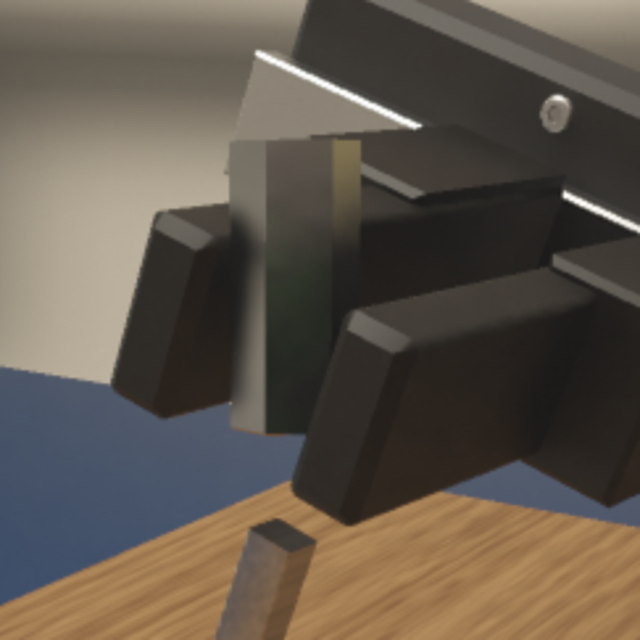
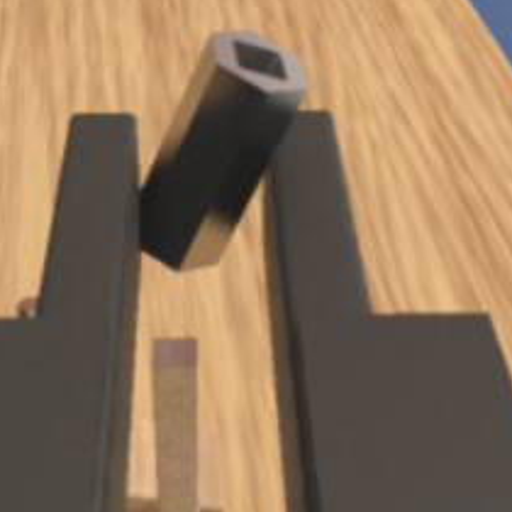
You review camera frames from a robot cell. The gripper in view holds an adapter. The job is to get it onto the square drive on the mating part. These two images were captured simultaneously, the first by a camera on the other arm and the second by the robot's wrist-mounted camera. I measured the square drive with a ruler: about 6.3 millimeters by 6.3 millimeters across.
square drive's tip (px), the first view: [283, 534]
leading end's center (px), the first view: [293, 428]
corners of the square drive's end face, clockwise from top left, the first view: [247, 528], [277, 517], [319, 541], [290, 553]
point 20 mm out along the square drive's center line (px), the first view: [334, 381]
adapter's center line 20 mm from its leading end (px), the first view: [294, 244]
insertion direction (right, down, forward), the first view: [-0.27, 0.82, 0.50]
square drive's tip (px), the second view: [174, 352]
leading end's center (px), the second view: [172, 240]
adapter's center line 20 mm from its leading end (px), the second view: [227, 127]
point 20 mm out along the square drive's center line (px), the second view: [171, 235]
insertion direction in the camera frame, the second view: [0.02, 0.84, 0.53]
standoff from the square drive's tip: 15.1 mm
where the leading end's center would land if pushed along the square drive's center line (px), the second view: [175, 325]
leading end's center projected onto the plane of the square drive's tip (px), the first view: [255, 545]

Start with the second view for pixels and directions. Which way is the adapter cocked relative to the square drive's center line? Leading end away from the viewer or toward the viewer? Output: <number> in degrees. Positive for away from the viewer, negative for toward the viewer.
4.4

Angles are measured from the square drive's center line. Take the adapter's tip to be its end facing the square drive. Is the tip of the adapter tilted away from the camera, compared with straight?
Yes

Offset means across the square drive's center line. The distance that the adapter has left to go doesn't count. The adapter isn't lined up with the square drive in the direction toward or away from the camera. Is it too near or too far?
Too far

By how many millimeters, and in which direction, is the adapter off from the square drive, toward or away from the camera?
5.9 mm away from the camera

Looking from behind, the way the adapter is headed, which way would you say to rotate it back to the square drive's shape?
Clockwise.

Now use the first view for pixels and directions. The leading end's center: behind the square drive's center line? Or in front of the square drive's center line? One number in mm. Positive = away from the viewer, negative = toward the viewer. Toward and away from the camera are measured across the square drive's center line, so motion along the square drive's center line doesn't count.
-5.2

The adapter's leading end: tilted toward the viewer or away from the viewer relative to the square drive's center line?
toward

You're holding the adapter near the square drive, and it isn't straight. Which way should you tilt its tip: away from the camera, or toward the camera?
away

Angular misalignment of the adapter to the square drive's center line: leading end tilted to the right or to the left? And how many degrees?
17.8 degrees right

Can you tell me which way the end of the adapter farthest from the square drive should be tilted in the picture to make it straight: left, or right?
Right
